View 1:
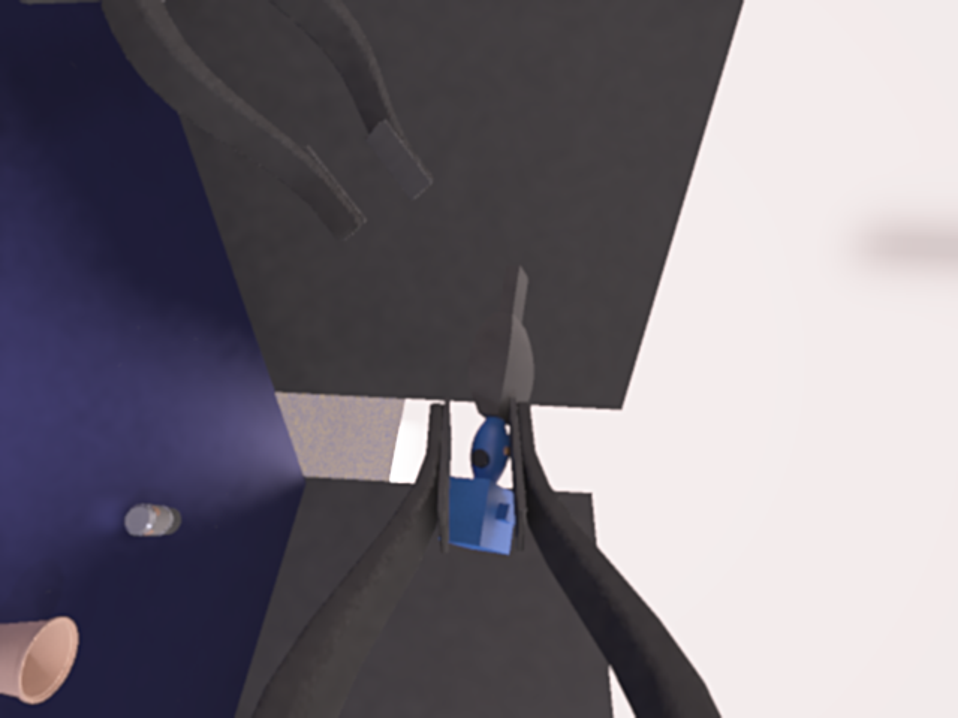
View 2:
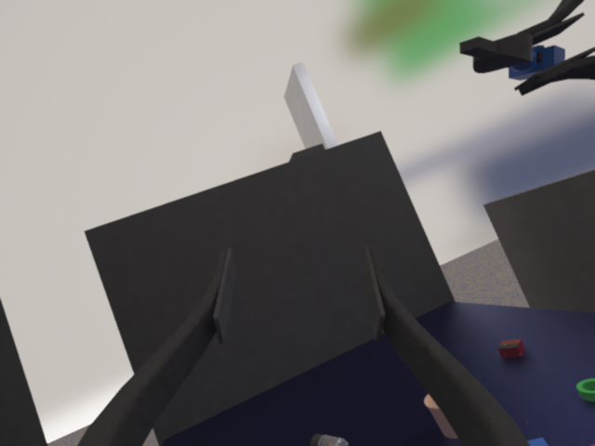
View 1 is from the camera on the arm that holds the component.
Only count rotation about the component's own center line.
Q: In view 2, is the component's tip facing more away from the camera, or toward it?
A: Toward
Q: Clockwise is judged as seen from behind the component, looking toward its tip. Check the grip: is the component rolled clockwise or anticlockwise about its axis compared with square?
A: Anticlockwise
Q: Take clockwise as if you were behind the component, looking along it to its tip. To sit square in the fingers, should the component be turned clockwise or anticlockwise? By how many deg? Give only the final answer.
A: Clockwise, 21°
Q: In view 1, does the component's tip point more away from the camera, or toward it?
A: Away
